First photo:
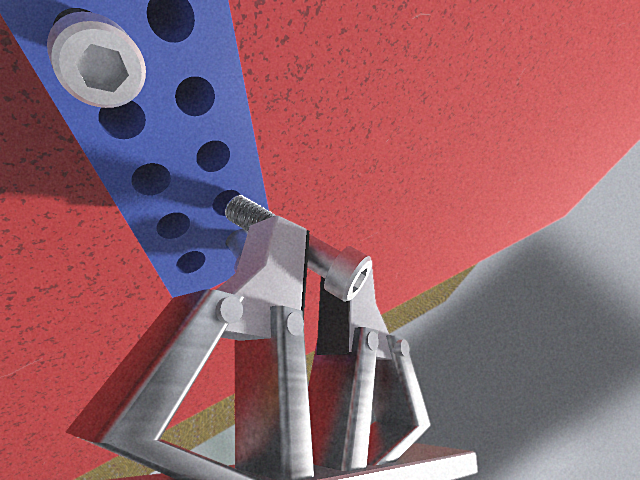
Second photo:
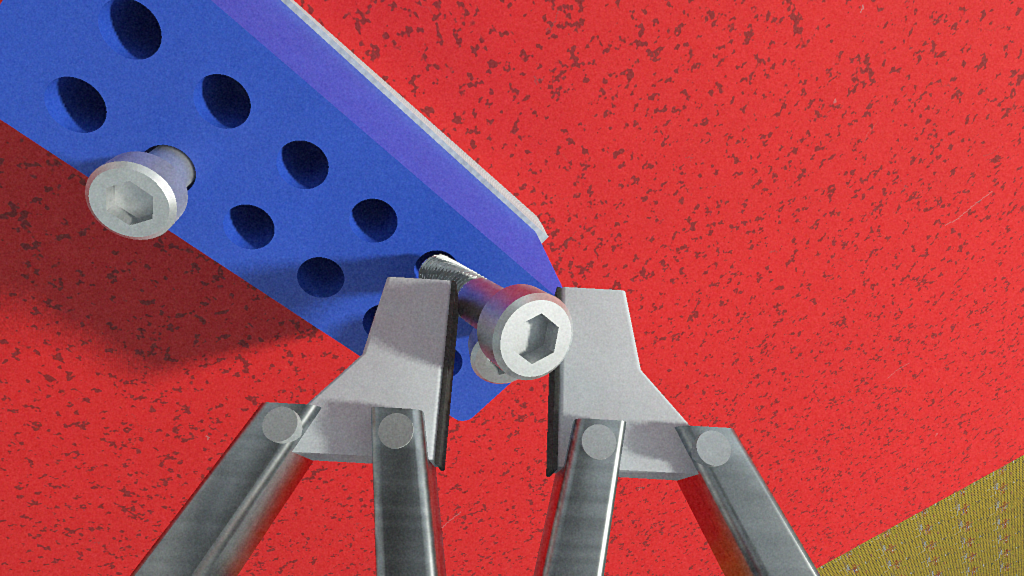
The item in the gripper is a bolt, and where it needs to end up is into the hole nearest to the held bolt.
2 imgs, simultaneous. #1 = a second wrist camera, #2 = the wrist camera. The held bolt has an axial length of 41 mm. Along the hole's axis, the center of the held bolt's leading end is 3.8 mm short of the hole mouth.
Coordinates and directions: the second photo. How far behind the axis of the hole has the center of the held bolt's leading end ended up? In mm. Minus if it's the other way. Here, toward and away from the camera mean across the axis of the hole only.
-1.0
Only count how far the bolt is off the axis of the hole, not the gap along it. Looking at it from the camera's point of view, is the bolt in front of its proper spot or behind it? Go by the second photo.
front
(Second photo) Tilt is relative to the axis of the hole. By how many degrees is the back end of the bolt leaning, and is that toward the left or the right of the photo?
17.6°, toward the right.
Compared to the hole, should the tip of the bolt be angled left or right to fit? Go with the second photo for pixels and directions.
Right.
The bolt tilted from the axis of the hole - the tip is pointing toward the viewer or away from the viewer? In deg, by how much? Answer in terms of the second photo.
away, 12.1°
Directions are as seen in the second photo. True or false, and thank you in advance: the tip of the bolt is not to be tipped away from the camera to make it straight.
True
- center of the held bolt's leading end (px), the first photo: (234, 207)
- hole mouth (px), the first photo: (227, 203)
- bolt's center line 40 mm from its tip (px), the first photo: (355, 278)
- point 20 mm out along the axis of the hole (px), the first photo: (258, 246)
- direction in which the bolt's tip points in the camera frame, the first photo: [-0.81, -0.46, 0.37]
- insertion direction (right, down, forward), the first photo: [-0.54, -0.61, 0.58]
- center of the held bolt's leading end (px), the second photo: (437, 274)
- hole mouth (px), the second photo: (436, 270)
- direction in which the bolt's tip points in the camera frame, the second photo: [-0.43, -0.23, 0.87]
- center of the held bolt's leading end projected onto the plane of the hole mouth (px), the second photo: (436, 265)
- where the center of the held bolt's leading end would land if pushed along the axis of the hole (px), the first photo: (229, 200)
